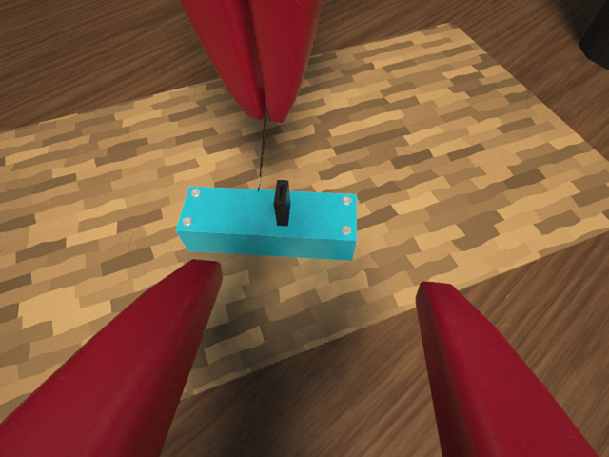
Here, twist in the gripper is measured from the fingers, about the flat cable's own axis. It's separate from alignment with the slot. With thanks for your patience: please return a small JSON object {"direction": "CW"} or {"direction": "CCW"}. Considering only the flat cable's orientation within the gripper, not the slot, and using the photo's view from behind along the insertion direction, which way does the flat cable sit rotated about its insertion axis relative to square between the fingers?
{"direction": "CCW"}
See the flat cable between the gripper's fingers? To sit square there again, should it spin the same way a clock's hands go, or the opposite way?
It should spin the same way as a clock's hands, by 11°.
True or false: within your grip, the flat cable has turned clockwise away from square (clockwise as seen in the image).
False
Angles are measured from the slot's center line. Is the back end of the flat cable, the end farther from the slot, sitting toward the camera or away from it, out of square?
Toward the camera
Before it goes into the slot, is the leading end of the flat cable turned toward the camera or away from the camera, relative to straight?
away
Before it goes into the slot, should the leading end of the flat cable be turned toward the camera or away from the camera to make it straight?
toward
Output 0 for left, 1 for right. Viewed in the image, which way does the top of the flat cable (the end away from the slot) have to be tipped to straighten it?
0
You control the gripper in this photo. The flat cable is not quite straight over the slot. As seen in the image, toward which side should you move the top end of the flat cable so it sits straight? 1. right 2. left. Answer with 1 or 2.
2
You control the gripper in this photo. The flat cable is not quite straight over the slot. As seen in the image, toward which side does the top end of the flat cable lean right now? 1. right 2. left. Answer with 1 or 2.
1
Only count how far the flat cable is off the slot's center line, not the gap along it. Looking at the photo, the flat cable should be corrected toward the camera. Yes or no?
Yes
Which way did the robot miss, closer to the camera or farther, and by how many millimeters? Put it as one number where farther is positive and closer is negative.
+3.1 mm
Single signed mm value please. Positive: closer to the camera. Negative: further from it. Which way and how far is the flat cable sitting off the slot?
-3.1
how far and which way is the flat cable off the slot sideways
9.8 mm left
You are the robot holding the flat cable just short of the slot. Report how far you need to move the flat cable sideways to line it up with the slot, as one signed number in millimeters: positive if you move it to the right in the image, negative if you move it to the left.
+9.8 mm
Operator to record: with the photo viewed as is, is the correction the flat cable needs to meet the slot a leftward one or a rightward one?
Rightward
